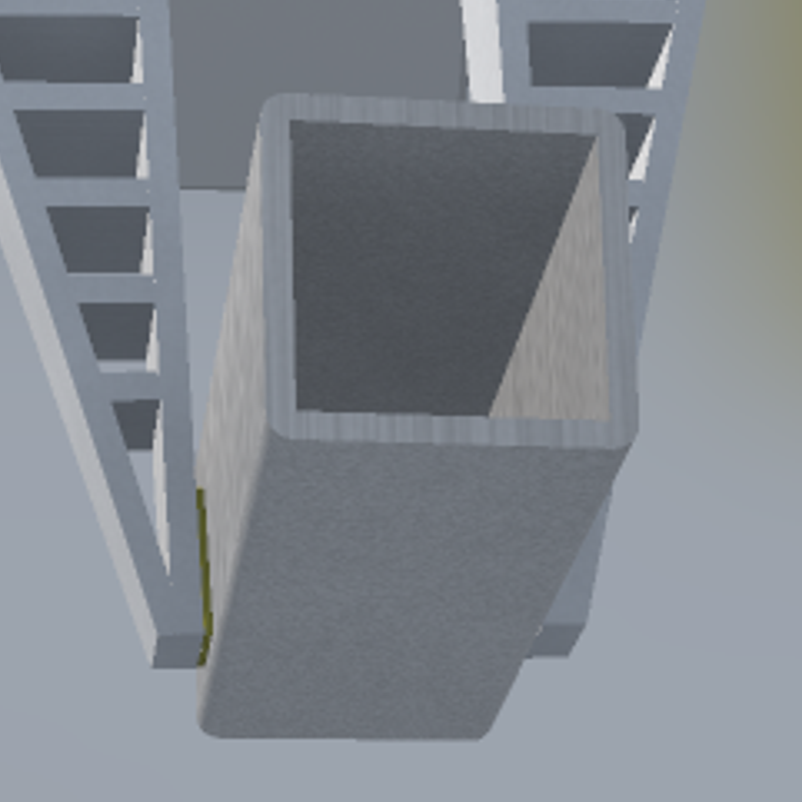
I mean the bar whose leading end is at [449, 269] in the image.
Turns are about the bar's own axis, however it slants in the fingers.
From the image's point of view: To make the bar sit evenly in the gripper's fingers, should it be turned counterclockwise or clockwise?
counterclockwise
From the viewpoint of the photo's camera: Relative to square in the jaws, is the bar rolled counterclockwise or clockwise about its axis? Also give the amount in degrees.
3 deg clockwise
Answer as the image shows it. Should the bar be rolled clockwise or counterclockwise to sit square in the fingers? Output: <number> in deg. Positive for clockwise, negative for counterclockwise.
-3
